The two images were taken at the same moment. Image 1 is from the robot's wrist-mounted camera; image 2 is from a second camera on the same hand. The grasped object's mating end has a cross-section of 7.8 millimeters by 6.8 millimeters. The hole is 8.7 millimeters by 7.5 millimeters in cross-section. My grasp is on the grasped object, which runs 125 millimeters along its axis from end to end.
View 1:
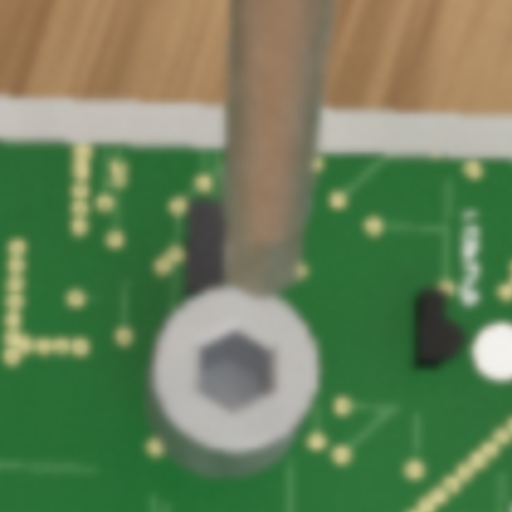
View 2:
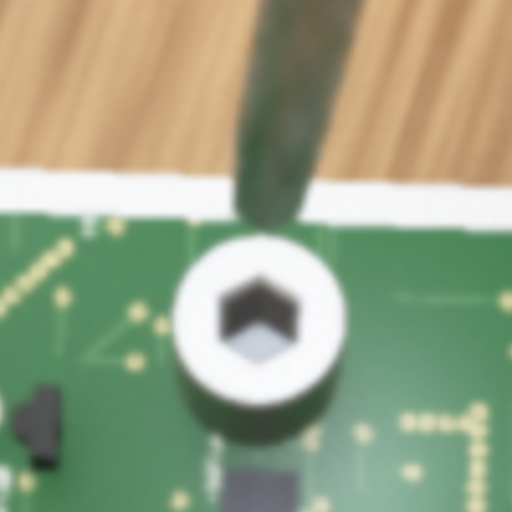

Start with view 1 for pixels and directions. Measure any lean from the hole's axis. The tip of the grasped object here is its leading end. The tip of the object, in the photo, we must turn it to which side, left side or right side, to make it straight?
left
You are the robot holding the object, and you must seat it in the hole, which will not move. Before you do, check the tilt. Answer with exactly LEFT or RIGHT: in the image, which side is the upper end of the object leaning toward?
LEFT
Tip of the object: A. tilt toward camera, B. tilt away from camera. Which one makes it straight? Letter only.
B
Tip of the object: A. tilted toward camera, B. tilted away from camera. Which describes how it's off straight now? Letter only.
A
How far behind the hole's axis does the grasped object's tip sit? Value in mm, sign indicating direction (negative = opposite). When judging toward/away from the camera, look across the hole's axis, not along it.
0.6
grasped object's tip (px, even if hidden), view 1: [261, 265]
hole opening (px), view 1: [235, 366]
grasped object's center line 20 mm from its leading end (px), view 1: [271, 134]
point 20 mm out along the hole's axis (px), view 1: [259, 289]
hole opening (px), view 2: [259, 318]
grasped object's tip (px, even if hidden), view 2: [266, 192]
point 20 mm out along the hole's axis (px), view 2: [262, 207]
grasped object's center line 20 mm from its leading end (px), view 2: [292, 82]
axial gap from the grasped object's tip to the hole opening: 23.7 mm
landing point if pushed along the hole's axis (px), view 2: [262, 325]
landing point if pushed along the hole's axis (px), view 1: [232, 359]
